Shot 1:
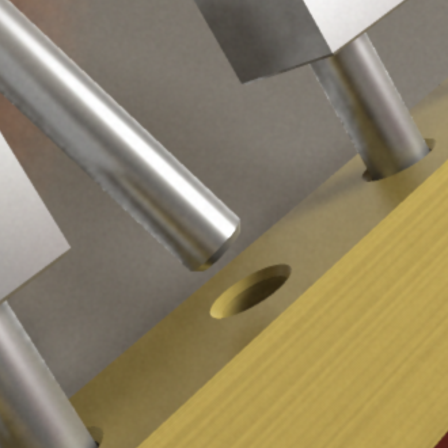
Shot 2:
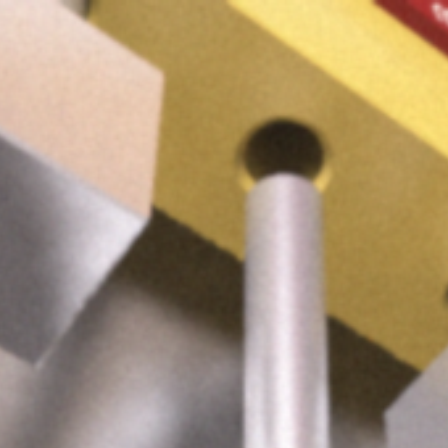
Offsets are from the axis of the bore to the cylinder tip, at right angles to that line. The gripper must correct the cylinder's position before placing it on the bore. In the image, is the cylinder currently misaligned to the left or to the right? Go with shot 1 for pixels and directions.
To the left
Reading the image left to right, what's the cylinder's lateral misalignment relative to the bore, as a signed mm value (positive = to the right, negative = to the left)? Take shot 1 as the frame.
-0.7 mm
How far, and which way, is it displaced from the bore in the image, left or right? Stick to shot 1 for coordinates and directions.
0.7 mm left
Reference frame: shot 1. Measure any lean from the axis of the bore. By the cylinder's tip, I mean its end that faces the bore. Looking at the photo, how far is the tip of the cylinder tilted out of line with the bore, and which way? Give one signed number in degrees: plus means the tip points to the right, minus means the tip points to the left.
16°
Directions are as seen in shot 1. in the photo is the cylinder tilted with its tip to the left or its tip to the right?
right
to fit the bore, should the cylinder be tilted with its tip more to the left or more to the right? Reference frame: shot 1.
left
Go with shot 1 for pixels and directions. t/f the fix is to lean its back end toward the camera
true
